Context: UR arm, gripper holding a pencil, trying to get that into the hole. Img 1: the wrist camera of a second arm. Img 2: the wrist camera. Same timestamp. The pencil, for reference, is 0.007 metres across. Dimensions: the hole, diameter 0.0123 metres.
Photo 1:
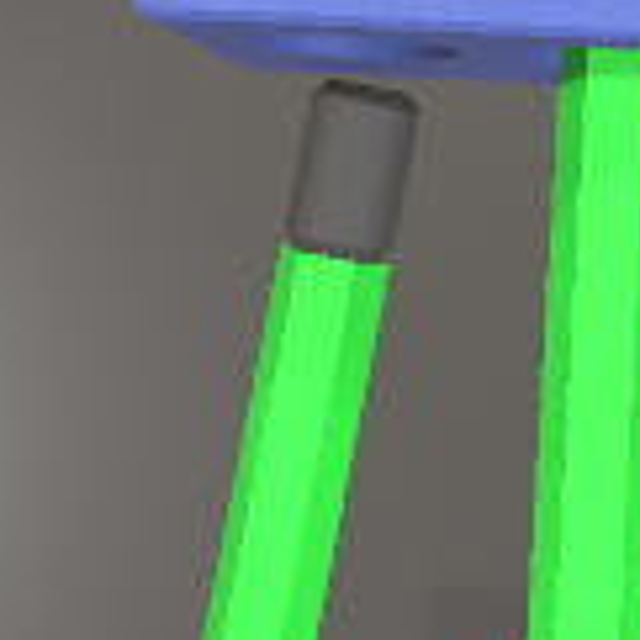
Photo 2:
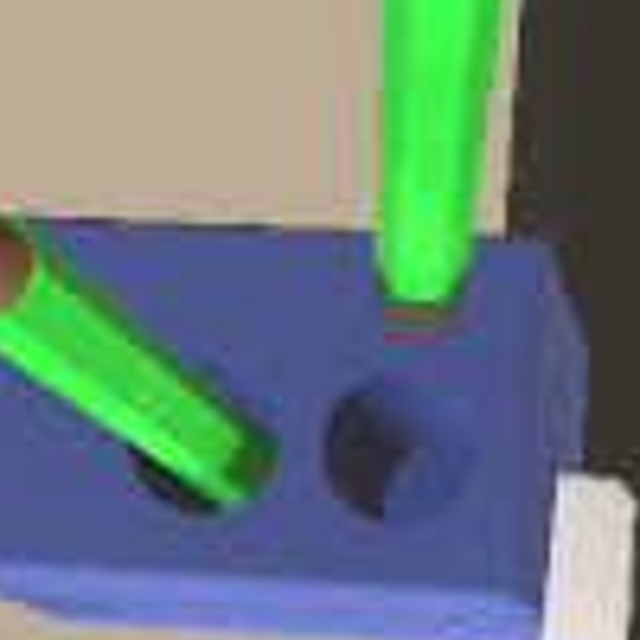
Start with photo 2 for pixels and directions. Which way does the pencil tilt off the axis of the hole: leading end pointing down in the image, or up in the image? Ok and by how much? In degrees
4° down
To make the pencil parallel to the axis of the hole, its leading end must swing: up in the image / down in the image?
up
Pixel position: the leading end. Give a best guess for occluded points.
(418, 300)
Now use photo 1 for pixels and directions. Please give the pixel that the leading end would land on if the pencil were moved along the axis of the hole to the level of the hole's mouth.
(370, 67)
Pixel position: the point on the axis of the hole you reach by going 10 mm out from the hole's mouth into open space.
(345, 217)
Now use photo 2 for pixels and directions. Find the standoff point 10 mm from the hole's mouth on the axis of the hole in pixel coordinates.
(381, 427)
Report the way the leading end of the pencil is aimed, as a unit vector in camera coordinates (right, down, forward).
[-0.03, 0.31, 0.95]
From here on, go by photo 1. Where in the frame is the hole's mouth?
(356, 48)
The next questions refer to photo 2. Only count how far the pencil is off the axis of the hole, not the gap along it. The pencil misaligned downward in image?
No
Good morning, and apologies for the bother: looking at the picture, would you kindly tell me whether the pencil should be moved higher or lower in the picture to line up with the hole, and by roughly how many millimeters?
Lower, by 11 mm
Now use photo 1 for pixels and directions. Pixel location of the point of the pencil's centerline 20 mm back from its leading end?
(307, 395)
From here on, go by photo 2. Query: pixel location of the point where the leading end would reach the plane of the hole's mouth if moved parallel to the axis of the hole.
(420, 303)
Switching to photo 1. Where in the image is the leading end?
(369, 86)
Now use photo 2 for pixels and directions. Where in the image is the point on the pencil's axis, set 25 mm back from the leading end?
(426, 203)
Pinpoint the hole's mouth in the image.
(398, 447)
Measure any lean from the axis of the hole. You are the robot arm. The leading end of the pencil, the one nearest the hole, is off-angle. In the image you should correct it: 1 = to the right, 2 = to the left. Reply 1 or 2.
1
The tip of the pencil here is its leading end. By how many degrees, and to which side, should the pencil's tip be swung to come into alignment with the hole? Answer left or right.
8 degrees, right
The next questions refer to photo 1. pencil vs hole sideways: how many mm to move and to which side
1 mm, left
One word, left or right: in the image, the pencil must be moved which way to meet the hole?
left
